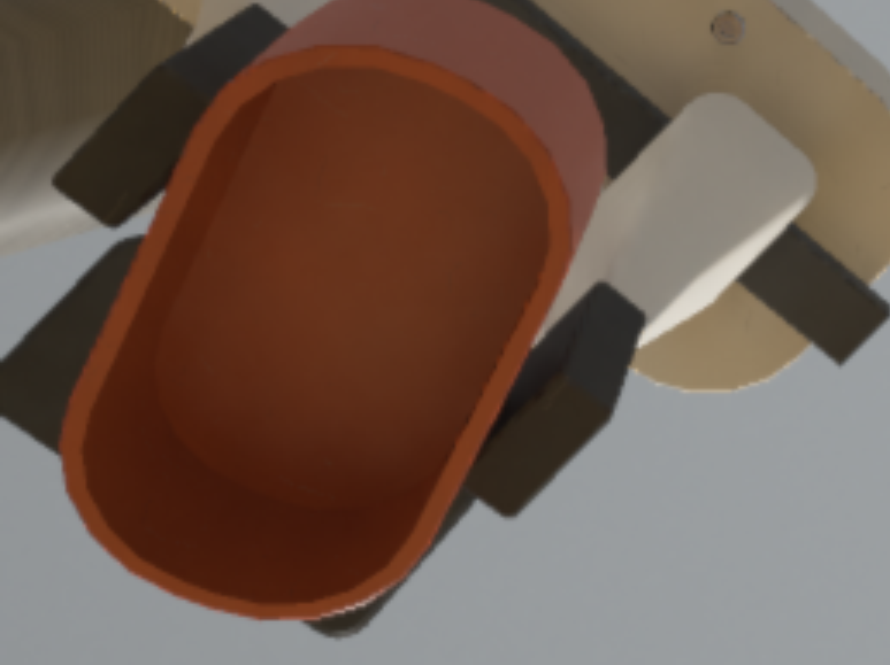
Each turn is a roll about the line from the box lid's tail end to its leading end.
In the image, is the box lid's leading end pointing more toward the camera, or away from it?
Toward
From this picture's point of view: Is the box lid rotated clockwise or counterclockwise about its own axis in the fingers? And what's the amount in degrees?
15 degrees counterclockwise
